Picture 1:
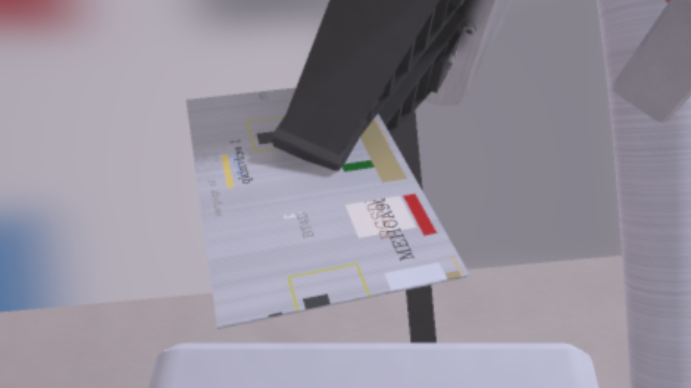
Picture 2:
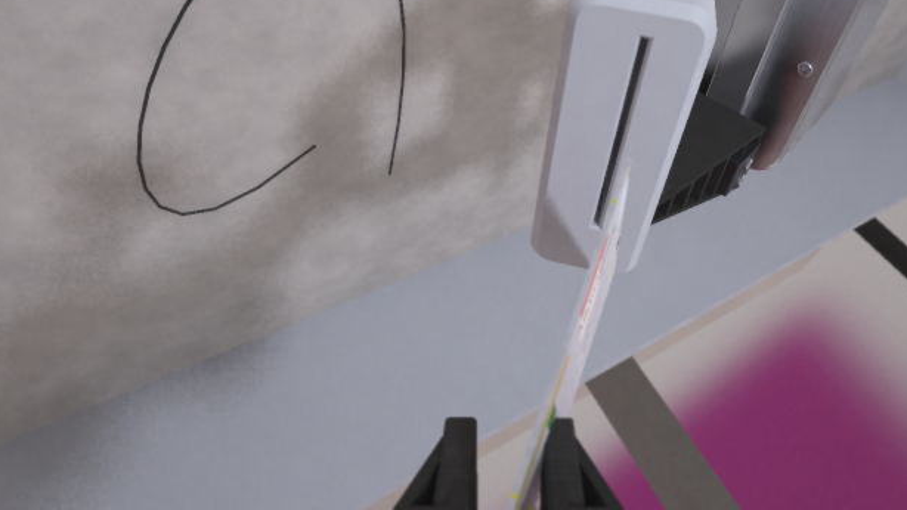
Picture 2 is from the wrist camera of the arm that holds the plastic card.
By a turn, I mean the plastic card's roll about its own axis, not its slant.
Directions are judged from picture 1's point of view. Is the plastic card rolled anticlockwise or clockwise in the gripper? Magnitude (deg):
Clockwise, 5°
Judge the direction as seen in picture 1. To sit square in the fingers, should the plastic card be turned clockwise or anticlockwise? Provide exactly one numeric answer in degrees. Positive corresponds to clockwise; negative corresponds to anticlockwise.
-5
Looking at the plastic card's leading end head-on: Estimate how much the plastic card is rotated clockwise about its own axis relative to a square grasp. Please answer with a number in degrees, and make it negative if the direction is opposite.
5
